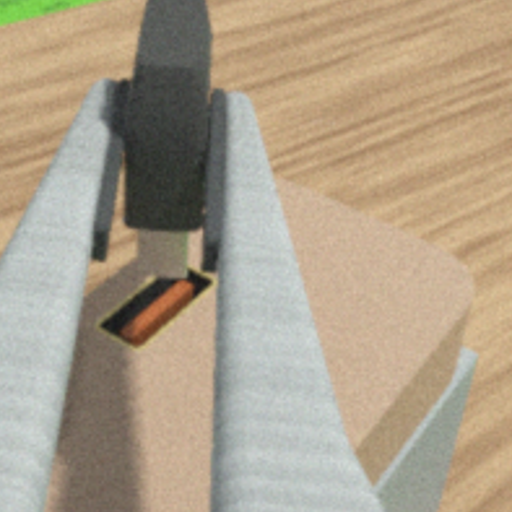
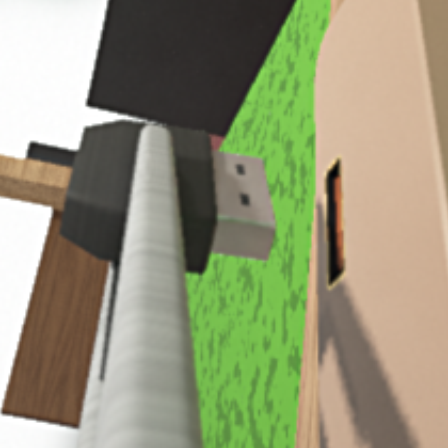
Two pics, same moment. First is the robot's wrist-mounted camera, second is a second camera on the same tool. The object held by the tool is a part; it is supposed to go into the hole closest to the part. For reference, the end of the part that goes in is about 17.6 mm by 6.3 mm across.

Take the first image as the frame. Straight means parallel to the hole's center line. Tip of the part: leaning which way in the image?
Right

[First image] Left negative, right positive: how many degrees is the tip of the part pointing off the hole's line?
3°

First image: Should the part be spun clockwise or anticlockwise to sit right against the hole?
clockwise
